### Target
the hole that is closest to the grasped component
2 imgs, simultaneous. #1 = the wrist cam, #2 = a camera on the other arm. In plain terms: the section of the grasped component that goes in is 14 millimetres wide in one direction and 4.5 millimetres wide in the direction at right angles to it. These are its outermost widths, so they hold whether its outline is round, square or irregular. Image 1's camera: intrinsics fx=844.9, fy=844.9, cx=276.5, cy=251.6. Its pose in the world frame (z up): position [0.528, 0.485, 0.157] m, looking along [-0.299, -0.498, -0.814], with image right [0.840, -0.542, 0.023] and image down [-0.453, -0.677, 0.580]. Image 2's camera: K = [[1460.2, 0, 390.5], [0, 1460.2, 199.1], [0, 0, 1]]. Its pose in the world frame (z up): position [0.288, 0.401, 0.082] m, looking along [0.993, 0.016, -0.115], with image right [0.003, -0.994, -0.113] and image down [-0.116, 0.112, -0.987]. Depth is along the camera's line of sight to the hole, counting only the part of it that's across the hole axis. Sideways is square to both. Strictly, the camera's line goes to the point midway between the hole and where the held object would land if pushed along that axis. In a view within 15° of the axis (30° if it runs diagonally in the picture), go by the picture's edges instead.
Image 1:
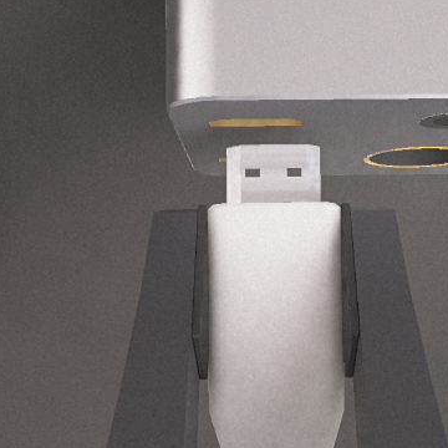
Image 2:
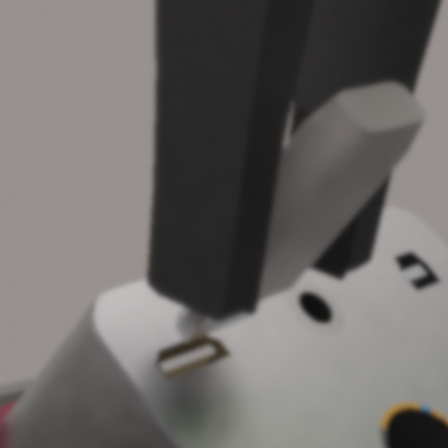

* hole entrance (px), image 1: (256, 122)
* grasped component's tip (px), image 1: (273, 147)
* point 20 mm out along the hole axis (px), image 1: (257, 251)
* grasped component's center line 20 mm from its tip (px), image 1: (274, 279)
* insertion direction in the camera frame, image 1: [-0.01, -1.00, 0.07]
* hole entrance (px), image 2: (191, 354)
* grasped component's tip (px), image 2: (207, 319)
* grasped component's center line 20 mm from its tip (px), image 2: (280, 230)
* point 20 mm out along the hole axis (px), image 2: (263, 267)
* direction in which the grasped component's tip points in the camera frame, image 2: [-0.57, 0.65, 0.50]
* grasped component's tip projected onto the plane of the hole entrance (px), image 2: (192, 337)
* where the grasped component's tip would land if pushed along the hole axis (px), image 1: (272, 118)

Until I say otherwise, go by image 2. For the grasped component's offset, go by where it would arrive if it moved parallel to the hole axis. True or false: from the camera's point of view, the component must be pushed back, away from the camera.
False

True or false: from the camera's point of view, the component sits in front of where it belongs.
False
